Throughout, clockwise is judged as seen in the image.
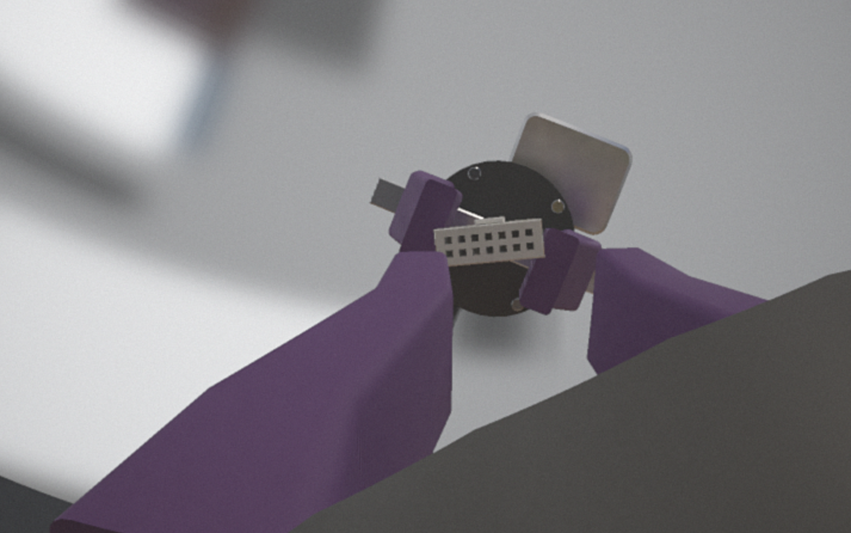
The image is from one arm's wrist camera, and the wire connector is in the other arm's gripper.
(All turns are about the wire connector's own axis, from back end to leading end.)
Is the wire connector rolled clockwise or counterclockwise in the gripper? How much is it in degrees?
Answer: 28° counterclockwise
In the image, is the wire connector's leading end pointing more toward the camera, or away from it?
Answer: toward
